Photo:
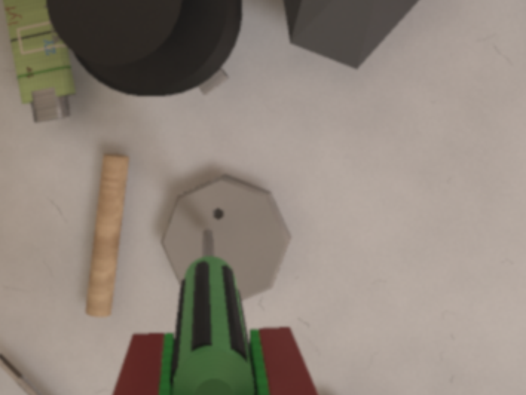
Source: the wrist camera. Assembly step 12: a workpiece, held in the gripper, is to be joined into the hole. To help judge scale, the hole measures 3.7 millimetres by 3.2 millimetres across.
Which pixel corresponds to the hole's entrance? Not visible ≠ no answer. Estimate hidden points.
(218, 213)
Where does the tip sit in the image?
(207, 233)
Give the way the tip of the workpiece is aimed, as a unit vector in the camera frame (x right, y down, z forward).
[-0.03, 0.00, 1.00]
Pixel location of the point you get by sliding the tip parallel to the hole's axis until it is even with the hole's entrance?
(210, 231)
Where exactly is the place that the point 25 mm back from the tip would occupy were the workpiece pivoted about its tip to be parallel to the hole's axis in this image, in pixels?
(189, 251)
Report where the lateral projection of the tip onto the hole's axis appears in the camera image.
(215, 216)
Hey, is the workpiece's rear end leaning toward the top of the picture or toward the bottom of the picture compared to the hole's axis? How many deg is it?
Up, 0.3 deg
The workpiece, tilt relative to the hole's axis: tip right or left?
Left
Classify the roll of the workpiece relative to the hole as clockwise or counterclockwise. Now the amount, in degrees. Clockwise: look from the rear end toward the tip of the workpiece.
Hard to tell from this view: somewhere between 1.0 deg counterclockwise and 34.0 deg counterclockwise. A closer look or another angle would help.
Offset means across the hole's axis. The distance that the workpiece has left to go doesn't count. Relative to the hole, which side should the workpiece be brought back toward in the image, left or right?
Right
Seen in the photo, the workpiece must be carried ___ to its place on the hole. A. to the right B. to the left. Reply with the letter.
A
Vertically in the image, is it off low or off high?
Low
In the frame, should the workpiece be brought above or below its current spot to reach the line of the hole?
Above
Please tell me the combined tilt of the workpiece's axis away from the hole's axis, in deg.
11.3 deg
